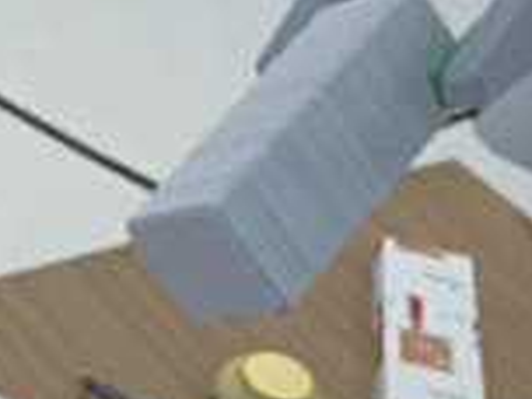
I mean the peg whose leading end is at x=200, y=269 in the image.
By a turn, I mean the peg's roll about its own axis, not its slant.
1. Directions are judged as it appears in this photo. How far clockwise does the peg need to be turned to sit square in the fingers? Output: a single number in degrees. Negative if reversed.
19
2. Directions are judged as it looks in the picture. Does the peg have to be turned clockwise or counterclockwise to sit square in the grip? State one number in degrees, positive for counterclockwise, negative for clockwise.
-19
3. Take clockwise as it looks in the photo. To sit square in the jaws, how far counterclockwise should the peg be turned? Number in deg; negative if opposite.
-19
